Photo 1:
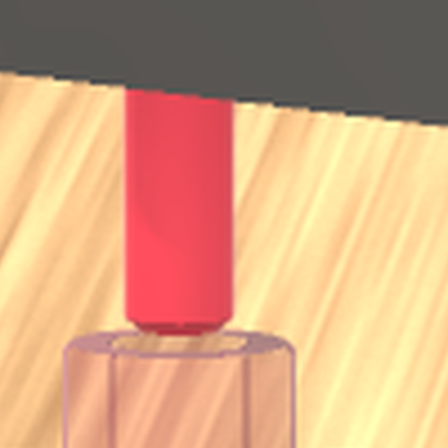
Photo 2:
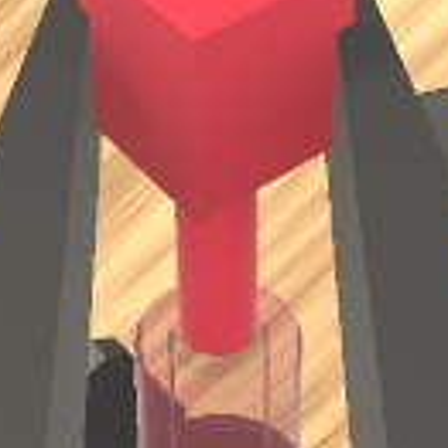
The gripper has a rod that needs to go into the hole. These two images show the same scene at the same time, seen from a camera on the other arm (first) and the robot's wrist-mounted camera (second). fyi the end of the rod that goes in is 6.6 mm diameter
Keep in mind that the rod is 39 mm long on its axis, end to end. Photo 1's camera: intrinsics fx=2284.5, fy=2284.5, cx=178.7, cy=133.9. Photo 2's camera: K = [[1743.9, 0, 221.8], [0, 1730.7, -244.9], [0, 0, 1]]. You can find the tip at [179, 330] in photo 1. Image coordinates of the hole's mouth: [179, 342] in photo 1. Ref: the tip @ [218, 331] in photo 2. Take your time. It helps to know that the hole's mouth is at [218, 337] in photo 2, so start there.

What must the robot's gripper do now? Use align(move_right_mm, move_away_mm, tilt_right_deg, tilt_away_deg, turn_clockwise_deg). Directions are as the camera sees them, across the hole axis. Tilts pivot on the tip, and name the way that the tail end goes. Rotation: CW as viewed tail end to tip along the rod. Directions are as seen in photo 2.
align(0.0, 0.0, 0, 0, 0)
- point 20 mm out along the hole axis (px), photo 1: [179, 8]
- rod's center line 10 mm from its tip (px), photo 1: [179, 163]
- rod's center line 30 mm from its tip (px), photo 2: [214, 49]
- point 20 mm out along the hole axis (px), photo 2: [216, 157]
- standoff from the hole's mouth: 0.7 mm
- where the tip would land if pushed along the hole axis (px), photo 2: [218, 337]
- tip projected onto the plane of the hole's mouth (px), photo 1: [179, 342]
